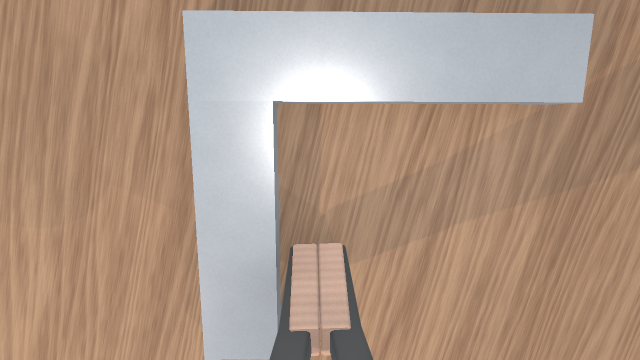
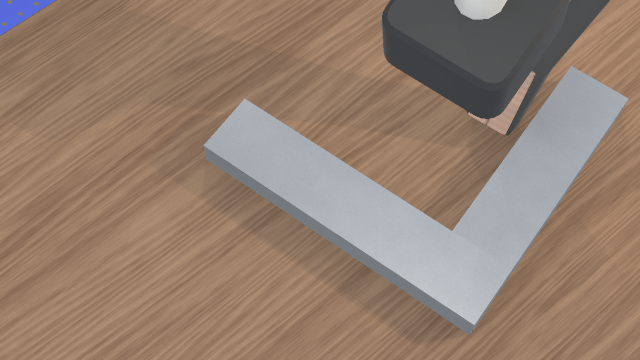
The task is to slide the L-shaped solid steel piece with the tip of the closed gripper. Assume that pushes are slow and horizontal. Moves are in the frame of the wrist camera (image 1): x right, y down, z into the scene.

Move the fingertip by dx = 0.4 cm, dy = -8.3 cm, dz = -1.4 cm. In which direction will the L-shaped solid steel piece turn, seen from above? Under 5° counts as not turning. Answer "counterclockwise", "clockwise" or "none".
none
